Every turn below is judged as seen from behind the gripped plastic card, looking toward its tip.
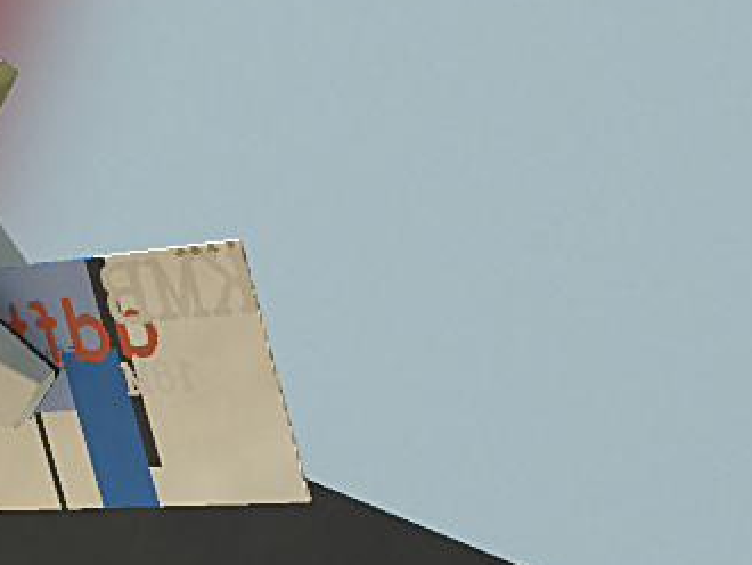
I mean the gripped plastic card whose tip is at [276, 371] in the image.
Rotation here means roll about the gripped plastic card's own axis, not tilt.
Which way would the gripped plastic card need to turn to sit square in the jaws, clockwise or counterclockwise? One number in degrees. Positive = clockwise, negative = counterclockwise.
7
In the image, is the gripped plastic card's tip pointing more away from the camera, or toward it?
toward
